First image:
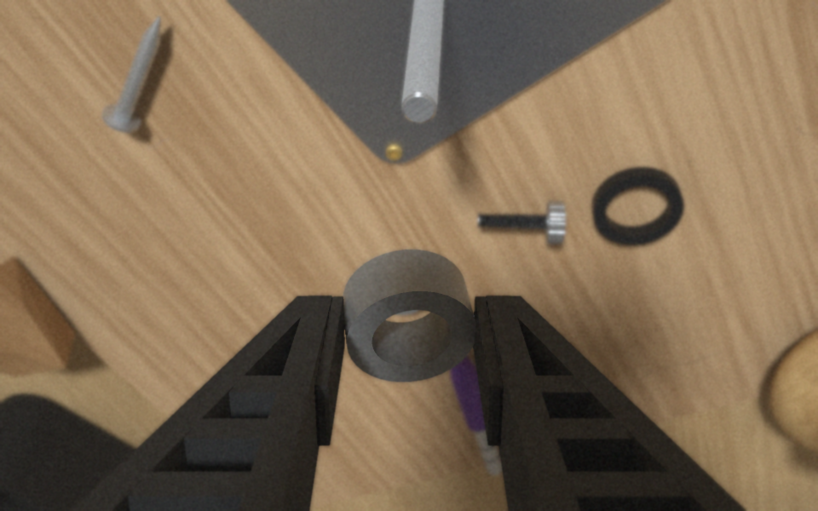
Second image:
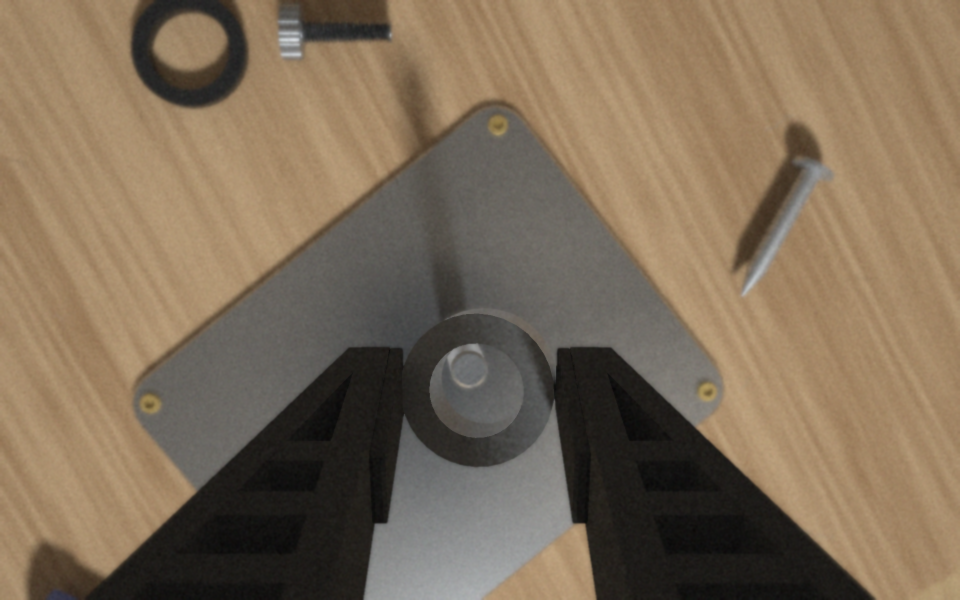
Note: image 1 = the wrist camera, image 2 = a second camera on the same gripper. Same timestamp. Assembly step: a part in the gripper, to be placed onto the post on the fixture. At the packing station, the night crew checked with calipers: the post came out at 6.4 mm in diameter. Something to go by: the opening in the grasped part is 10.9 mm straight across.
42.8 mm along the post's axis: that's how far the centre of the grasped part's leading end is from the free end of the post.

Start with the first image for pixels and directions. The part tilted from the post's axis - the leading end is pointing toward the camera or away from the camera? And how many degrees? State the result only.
1° away

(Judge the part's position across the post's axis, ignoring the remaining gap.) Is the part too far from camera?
Yes

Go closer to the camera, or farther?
Closer.

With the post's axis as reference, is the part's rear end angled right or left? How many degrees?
10° right
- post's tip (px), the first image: (419, 109)
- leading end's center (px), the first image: (404, 295)
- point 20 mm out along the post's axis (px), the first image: (412, 175)
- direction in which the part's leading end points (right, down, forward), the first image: [-0.12, -0.65, 0.75]
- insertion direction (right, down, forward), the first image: [0.06, -0.66, 0.75]
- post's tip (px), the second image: (469, 369)
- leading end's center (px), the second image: (485, 379)
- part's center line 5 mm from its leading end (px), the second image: (480, 385)
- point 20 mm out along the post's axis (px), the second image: (475, 387)
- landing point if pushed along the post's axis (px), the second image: (469, 343)
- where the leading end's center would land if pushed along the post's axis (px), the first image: (419, 131)

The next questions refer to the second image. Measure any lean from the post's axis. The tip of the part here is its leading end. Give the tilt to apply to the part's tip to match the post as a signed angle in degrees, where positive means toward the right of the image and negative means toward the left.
-10°

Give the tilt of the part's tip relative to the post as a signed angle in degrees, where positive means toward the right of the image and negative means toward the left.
+10°
